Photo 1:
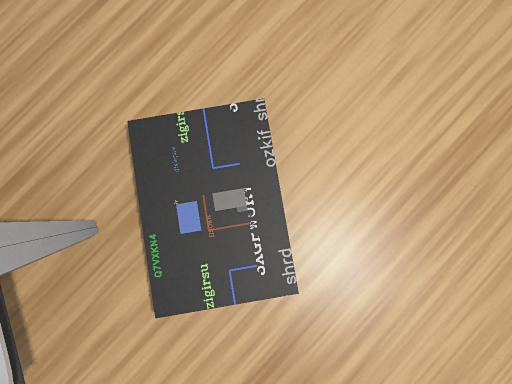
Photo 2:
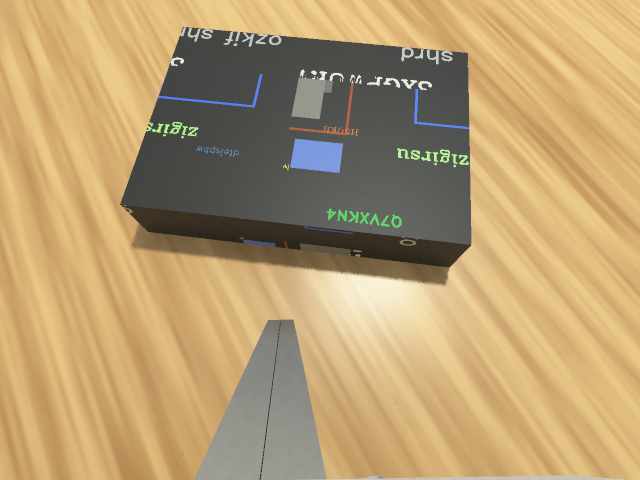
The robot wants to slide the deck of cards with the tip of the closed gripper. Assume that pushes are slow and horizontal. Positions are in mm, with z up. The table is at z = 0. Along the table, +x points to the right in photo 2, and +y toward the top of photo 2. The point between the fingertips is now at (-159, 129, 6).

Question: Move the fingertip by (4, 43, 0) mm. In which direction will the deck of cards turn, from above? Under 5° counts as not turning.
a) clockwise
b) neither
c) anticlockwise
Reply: b

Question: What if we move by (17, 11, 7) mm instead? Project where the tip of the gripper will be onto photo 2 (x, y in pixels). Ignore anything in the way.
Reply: (346, 284)

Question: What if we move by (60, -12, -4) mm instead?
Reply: (510, 378)
